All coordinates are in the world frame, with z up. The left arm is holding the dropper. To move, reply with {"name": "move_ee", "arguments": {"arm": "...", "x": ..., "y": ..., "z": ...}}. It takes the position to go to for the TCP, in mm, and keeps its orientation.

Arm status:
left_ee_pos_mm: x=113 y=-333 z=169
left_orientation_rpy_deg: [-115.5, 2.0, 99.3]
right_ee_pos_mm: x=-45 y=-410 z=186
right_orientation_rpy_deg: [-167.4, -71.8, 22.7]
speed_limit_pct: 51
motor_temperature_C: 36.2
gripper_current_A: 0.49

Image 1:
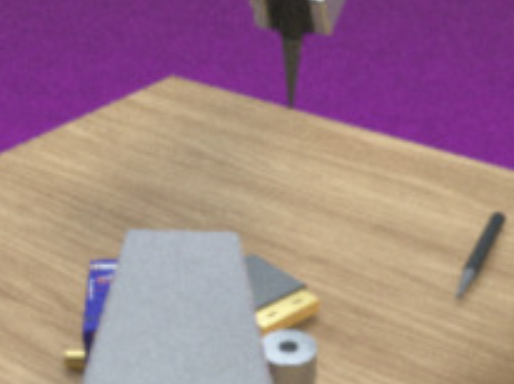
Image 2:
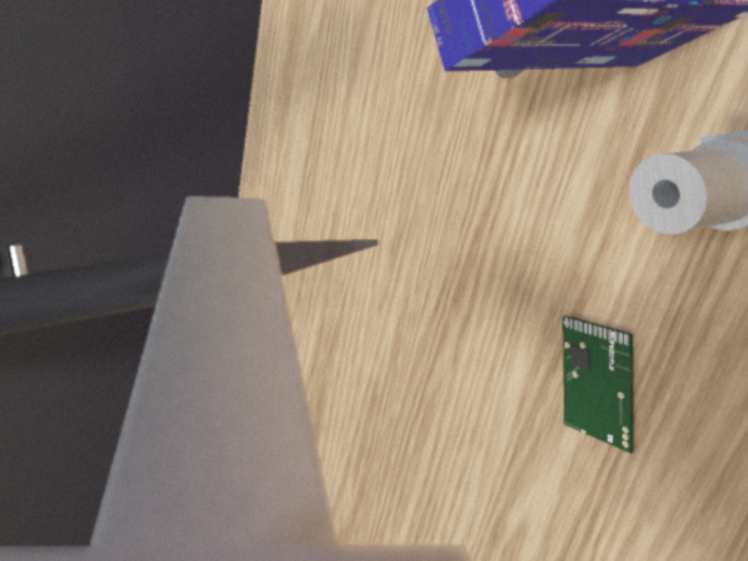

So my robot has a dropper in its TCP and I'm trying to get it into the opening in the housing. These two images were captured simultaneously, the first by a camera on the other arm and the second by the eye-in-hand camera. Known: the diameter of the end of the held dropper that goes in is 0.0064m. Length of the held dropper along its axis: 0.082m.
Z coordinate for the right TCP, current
186
